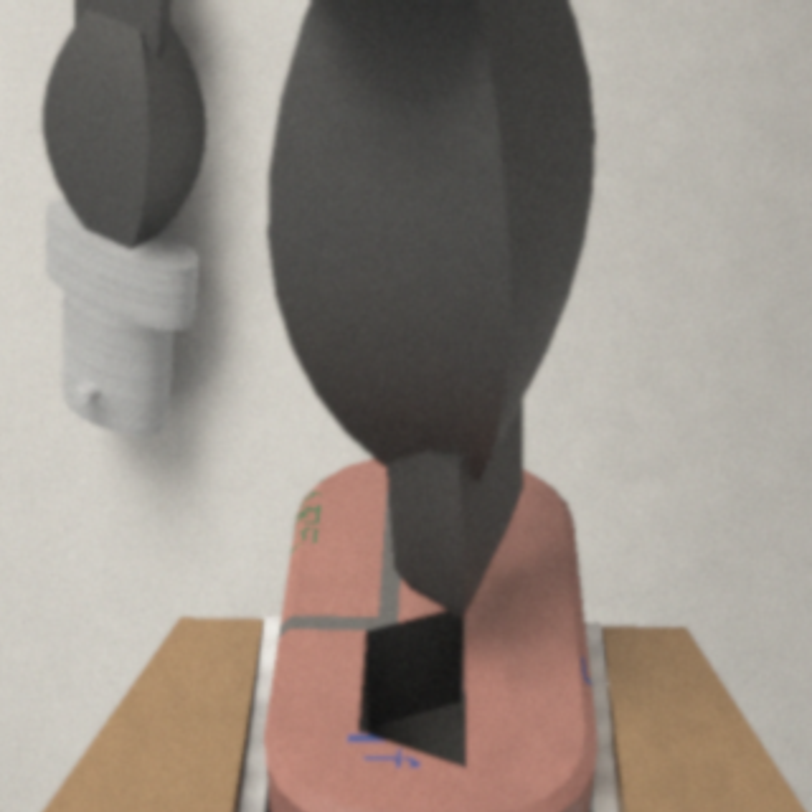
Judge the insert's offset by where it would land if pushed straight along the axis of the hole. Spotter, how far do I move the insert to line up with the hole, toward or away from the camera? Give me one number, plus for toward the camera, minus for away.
+5.5 mm
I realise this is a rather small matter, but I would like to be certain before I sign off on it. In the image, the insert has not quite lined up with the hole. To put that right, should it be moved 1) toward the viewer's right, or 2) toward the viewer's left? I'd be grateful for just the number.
2
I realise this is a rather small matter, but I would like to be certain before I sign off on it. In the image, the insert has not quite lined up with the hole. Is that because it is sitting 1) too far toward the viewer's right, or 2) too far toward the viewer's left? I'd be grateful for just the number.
1
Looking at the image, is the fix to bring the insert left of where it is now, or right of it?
The fix is to bring it left.
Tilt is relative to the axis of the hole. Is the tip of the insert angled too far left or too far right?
Too far right
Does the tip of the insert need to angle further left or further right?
Further left
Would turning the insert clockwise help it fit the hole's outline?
No.
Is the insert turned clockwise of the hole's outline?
Yes.
